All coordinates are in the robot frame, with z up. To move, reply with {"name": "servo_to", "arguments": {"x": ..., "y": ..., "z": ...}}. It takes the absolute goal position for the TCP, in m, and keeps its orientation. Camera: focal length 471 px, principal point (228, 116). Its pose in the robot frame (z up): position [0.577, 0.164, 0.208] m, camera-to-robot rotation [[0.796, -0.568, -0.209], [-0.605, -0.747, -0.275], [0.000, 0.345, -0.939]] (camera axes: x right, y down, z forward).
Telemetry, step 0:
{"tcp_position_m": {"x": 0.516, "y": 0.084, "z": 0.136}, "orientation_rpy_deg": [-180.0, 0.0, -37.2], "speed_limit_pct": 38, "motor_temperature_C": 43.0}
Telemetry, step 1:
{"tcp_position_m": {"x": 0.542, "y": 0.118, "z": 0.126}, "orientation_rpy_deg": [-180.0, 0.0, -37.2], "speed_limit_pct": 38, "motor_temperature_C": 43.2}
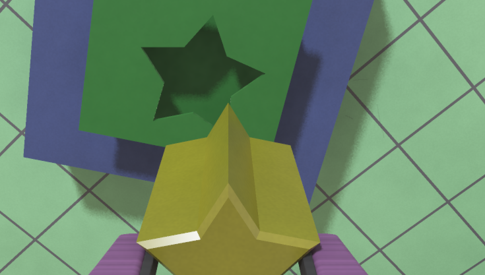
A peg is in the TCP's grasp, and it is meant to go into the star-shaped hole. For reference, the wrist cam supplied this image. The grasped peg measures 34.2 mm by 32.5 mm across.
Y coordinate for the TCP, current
0.118 m

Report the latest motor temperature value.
43.2 C

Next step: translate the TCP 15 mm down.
{"name": "servo_to", "arguments": {"x": 0.542, "y": 0.118, "z": 0.111}}

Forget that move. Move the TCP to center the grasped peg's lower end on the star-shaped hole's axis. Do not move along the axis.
{"name": "servo_to", "arguments": {"x": 0.543, "y": 0.135, "z": 0.126}}
